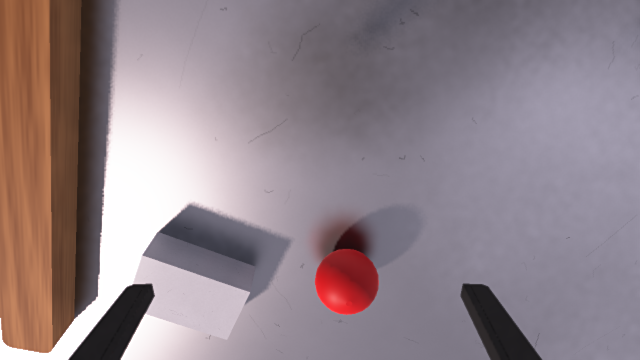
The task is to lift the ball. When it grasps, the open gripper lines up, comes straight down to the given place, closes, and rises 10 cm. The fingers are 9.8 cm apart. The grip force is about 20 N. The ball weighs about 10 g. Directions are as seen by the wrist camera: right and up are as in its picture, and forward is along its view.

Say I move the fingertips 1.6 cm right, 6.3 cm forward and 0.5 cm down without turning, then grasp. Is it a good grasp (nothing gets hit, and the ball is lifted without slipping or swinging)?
No

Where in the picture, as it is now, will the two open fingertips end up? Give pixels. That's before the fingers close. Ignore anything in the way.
[243, 262] and [448, 262]

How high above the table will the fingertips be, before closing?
2.0 cm
